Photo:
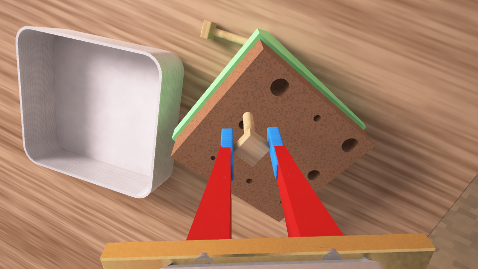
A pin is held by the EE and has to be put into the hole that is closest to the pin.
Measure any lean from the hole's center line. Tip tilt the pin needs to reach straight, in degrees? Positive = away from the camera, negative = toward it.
-3°
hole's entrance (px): (244, 125)
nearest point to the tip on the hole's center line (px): (244, 131)
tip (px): (247, 116)
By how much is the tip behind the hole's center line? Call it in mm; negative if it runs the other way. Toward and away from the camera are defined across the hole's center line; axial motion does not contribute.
-10.5
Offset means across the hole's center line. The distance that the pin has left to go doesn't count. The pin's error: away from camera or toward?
Toward the camera.
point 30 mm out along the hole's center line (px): (246, 150)
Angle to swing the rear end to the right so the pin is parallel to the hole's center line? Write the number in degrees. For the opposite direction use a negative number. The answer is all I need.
0
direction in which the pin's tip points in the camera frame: [-0.02, -0.48, 0.88]
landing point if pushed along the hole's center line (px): (247, 110)
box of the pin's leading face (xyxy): [242, 111, 252, 121]
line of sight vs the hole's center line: 29°
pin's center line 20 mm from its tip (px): (249, 131)
